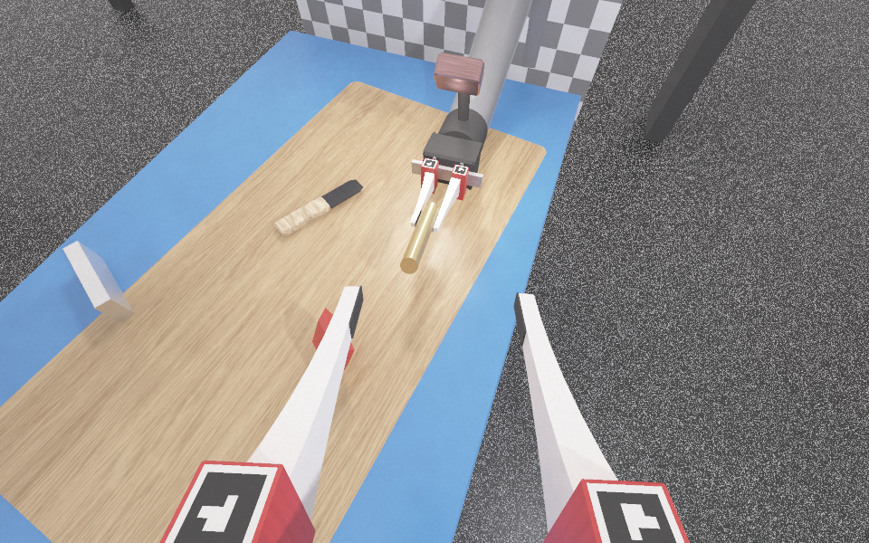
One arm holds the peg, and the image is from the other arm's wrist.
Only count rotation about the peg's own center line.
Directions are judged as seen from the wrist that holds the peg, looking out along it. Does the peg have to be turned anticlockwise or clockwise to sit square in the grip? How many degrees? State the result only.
clockwise, 14°
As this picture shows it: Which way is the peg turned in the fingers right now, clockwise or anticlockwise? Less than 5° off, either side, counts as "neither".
clockwise
